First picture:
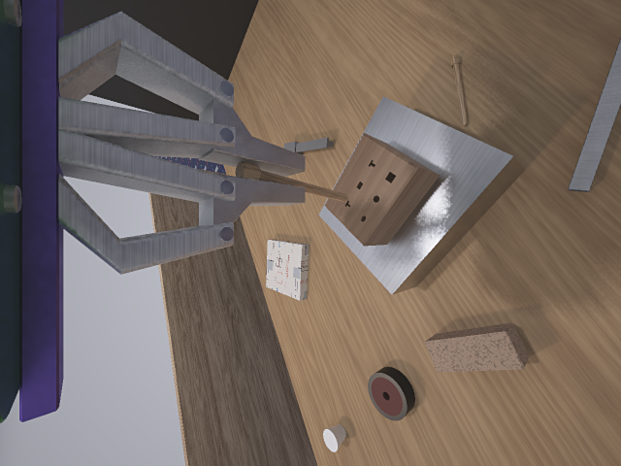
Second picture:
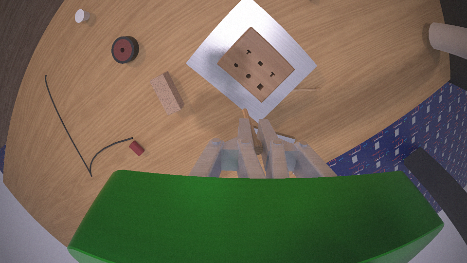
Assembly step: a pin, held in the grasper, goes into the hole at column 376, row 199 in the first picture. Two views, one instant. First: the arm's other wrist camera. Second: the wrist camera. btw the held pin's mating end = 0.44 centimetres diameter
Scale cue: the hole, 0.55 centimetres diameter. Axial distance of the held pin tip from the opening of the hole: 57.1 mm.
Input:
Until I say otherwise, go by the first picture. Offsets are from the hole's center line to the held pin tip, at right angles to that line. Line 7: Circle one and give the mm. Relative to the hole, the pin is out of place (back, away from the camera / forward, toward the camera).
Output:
Forward, toward the camera, 20 mm
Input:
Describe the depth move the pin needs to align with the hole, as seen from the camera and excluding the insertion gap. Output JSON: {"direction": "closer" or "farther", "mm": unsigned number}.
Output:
{"direction": "farther", "mm": 20}
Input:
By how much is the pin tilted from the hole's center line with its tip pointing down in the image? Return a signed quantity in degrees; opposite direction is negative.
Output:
4.0
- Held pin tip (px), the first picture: (347, 198)
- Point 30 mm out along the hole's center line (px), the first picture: (351, 195)
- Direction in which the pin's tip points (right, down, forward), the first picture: [0.73, 0.07, 0.68]
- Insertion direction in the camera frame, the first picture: [0.74, 0.00, 0.67]
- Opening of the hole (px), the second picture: (248, 76)
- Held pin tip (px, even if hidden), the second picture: (244, 109)
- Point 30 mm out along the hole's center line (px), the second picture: (250, 82)
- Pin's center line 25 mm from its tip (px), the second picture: (248, 121)
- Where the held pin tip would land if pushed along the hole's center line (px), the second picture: (241, 91)
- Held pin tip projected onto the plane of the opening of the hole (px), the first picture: (399, 206)
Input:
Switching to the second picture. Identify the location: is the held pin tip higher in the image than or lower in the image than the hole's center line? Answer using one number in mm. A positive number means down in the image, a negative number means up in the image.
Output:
18
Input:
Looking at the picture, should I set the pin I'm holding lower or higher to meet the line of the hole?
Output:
higher
